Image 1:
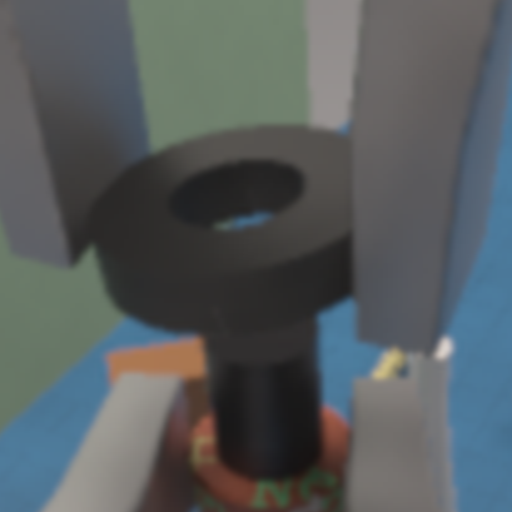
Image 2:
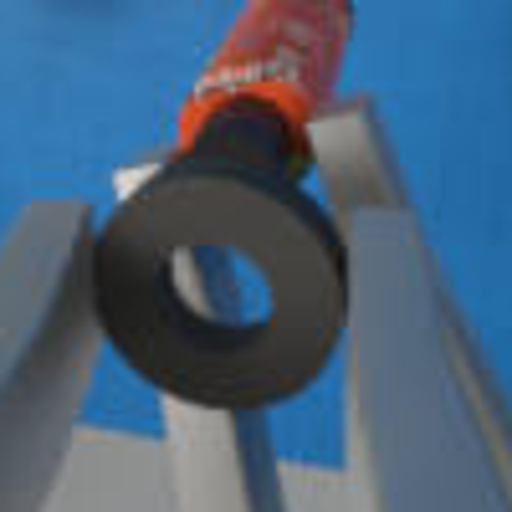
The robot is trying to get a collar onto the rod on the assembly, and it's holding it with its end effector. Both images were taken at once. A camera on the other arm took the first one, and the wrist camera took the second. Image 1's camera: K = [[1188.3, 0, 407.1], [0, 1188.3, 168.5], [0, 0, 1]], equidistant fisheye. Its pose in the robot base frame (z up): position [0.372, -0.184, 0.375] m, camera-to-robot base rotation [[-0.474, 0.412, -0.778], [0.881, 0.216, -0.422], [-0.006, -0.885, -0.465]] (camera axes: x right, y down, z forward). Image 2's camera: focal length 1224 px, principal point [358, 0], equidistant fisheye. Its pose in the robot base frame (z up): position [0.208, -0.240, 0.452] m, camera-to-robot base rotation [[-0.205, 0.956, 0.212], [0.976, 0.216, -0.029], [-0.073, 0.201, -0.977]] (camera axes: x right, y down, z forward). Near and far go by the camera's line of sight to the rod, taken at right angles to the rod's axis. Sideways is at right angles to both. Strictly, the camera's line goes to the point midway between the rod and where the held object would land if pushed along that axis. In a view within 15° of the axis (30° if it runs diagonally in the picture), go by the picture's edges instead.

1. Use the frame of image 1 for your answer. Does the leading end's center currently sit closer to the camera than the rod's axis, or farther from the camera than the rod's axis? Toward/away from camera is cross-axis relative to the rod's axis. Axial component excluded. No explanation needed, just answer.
closer

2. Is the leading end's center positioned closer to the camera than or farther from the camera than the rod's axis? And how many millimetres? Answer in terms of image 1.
7.2 mm closer

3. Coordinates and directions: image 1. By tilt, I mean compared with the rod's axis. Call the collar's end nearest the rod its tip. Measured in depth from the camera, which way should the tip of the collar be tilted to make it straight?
Away from the camera

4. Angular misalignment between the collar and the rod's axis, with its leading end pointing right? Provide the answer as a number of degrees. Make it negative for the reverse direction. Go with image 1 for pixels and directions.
5
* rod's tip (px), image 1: [259, 328]
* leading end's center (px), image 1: [248, 251]
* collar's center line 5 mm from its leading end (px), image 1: [240, 213]
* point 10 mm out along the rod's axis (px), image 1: [254, 262]
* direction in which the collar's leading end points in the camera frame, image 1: [0.10, 0.88, 0.46]
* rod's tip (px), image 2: [227, 182]
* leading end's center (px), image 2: [228, 273]
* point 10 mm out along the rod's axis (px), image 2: [215, 209]
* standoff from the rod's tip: 16.3 mm
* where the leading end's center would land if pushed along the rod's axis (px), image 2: [246, 226]
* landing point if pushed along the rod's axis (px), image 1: [258, 363]
